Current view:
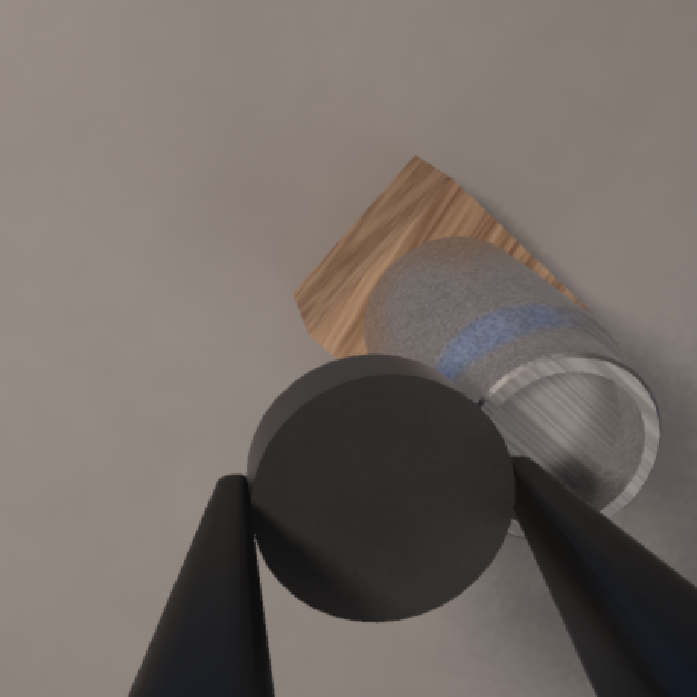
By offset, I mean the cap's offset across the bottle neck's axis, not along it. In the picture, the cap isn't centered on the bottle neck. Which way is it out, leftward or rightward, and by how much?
Leftward, 43.3 mm
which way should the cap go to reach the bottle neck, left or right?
right
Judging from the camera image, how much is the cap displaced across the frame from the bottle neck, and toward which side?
43.3 mm toward the left
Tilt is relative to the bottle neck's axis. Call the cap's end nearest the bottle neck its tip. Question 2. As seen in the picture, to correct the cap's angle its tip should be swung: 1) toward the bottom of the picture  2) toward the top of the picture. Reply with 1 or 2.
2
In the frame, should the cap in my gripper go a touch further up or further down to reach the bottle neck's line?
down
